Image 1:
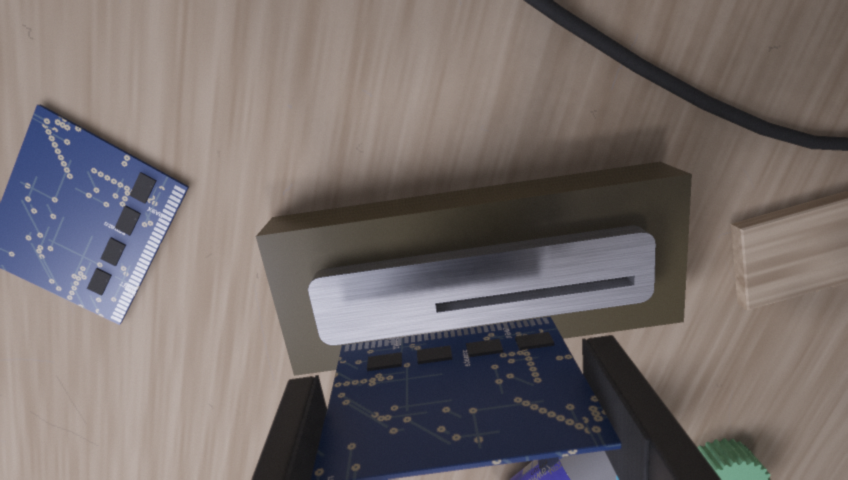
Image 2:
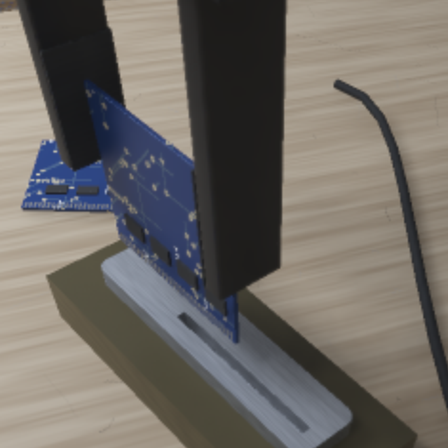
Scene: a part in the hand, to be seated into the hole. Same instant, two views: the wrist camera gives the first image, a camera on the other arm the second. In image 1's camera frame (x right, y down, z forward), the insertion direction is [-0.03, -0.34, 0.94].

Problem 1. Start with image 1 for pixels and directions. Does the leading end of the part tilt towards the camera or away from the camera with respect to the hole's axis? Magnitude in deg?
0 degrees

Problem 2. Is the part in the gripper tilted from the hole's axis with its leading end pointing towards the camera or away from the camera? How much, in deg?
0 degrees

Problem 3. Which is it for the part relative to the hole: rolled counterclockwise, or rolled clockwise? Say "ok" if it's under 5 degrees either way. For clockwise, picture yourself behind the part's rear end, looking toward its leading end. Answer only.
ok

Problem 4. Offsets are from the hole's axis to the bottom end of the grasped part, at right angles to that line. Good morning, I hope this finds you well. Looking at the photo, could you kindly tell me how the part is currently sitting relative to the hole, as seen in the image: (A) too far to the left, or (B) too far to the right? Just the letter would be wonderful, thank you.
A
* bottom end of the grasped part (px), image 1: [446, 332]
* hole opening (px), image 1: [534, 294]
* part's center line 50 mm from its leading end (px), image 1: [464, 458]
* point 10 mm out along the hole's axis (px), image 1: [542, 308]
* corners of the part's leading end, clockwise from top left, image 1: [345, 344], [546, 316], [546, 321], [346, 348]
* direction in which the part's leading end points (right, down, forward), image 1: [-0.03, -0.34, 0.94]
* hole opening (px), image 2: [240, 369]
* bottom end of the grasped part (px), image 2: [176, 288]
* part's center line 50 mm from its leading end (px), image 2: [154, 140]
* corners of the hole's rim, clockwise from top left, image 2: [176, 316], [184, 311], [310, 427], [302, 433]
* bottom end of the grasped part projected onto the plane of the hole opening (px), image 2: [181, 319]
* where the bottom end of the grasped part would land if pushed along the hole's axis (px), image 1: [442, 310]
